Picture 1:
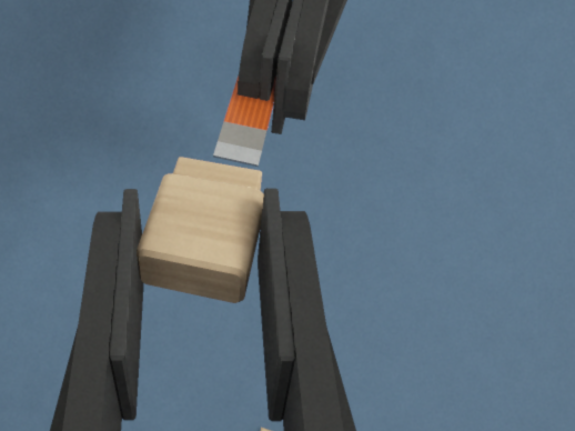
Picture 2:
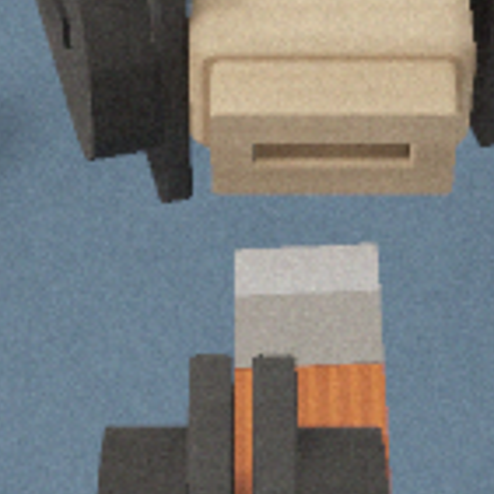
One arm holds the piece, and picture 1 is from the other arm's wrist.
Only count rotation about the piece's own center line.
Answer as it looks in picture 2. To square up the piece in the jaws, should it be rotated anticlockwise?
no
